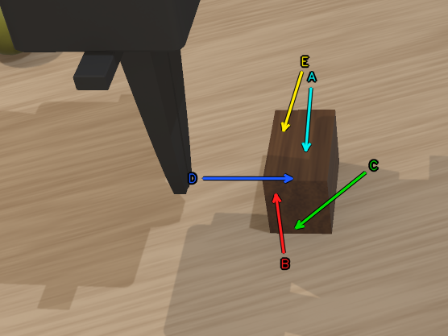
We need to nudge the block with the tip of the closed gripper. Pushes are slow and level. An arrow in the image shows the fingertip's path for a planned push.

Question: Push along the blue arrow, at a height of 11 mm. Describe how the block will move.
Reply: It slides along with almost no turn.
